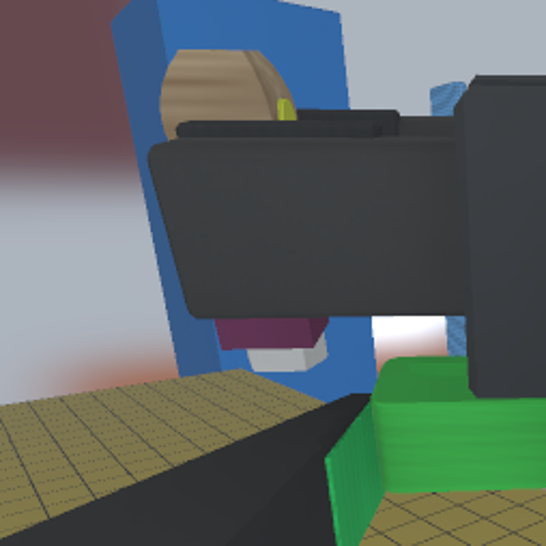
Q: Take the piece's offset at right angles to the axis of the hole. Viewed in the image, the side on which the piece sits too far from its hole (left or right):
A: Left
